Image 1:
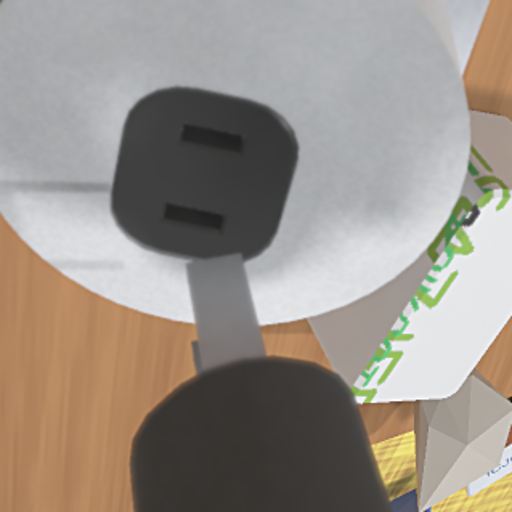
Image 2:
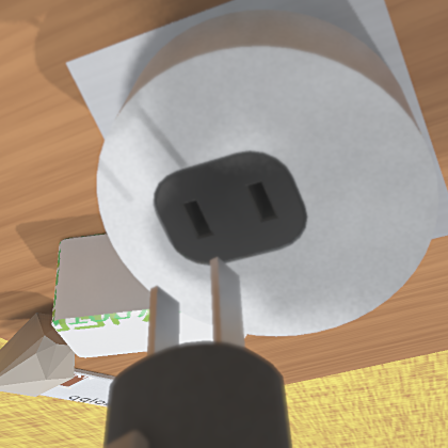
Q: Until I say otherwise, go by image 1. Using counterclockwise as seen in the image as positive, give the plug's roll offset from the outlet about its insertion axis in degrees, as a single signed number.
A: 13
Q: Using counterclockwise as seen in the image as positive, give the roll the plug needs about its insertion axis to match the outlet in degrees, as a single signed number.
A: -13
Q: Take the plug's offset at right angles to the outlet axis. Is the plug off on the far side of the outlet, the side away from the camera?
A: Yes
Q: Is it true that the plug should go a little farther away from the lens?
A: No
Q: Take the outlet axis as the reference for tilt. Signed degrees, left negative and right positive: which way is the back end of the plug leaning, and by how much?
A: +16°
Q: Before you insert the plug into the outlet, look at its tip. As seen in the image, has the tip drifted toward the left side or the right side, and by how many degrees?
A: The left side, 16 degrees
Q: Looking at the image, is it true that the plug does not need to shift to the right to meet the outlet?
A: Yes
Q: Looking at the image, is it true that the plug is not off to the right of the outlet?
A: No
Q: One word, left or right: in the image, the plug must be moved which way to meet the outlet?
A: left
